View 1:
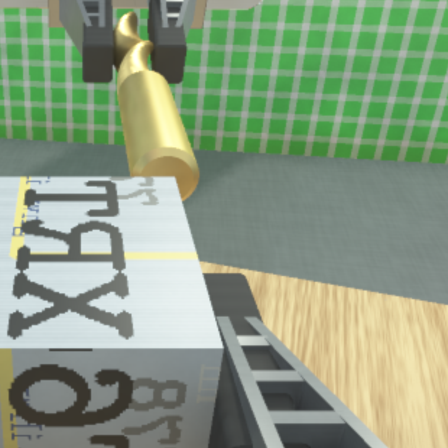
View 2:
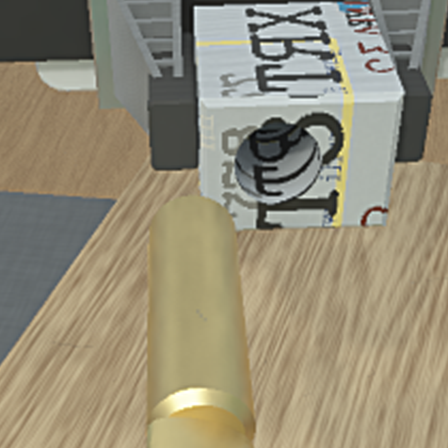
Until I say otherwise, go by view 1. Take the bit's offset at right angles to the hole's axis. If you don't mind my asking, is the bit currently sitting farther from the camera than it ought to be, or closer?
farther
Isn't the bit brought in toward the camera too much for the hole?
No
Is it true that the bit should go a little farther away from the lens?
No
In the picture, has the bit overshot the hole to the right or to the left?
It has overshot to the right.
